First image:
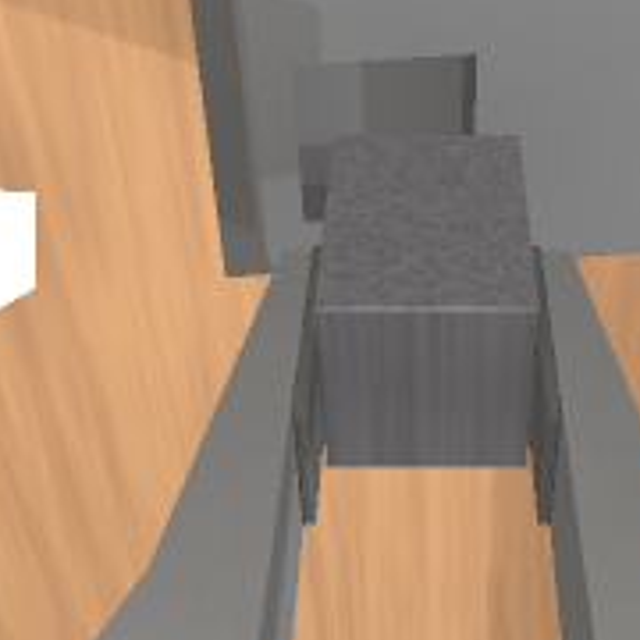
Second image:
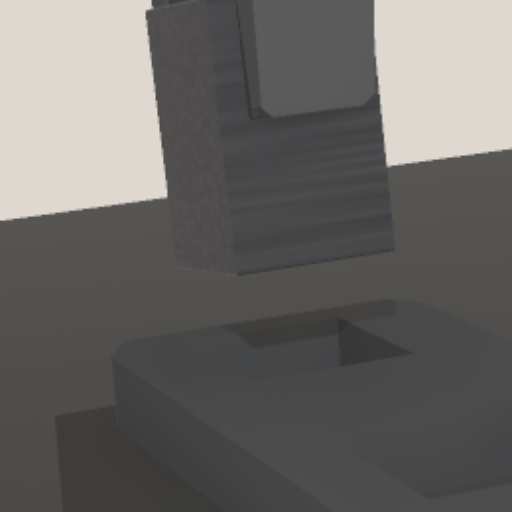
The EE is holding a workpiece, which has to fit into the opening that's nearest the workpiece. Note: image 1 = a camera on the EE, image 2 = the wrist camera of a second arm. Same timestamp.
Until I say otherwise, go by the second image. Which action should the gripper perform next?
Tilt the workpiece's back end 4° right and 7° to the near side, pivoting on its tip. Move the workpiece 1.3 mm right and 4.5 mm to the far side. Then slide it straight in.
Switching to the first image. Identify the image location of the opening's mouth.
(387, 141)
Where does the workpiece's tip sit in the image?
(426, 211)
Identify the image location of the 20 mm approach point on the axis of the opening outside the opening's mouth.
(405, 218)
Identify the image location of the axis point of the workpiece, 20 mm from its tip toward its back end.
(426, 302)
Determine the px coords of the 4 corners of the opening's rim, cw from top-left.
(292, 65), (477, 53), (472, 210), (303, 223)
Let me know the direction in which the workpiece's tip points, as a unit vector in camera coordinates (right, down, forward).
[0.00, -0.63, 0.77]
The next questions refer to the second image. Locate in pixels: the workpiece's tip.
(283, 259)
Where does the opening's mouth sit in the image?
(296, 347)
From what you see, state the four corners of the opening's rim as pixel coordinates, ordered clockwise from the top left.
(185, 341), (337, 316), (414, 353), (251, 381)
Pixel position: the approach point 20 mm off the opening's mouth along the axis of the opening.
(290, 211)
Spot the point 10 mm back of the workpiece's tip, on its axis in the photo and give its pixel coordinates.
(275, 188)
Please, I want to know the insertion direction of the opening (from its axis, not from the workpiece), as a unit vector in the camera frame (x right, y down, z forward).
[0.06, 0.95, 0.31]
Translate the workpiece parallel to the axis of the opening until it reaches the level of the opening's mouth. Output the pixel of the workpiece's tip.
(288, 356)
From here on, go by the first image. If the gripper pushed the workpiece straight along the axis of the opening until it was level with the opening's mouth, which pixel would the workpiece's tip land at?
(412, 158)
